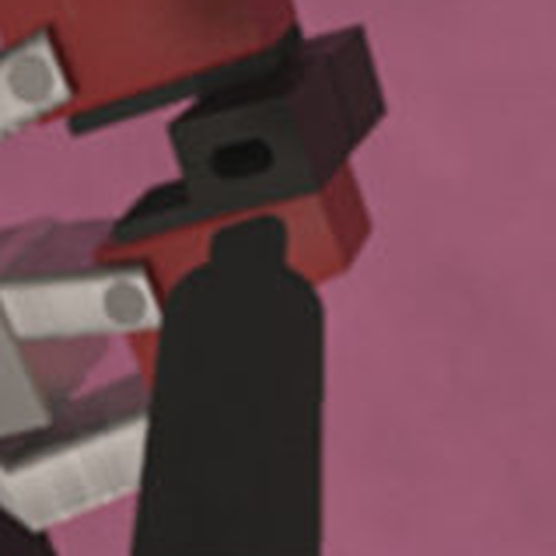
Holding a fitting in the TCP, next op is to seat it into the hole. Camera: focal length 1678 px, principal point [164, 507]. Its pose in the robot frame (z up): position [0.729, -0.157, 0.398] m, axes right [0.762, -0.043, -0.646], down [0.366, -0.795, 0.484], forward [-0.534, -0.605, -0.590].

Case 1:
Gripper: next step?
Tilt the fitting's rear end 17° left and 11° up in the image, pivoting on its tip. Move the fitting 10 mm left and 5 mm down in the image. Then guide it straight in.
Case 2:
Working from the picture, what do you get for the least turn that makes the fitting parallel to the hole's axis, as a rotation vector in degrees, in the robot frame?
[-10, -17, 5]
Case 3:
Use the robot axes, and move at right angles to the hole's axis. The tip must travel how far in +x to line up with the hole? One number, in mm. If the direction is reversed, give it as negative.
-9
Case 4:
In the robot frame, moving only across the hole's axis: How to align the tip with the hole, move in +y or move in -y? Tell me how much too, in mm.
5 mm -y
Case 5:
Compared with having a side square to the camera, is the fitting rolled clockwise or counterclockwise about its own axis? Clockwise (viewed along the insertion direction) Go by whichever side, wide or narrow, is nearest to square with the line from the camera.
Counterclockwise
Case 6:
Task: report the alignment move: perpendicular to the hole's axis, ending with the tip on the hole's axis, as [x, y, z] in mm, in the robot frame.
[-9.2, -4.5, 3.5]
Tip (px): [248, 235]
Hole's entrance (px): [240, 159]
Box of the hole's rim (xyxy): [208, 138, 273, 180]
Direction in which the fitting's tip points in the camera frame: [0.08, -0.68, 0.73]
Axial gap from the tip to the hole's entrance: 26 mm
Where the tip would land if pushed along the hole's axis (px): [349, 123]
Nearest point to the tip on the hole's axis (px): [127, 272]
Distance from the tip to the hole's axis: 11 mm
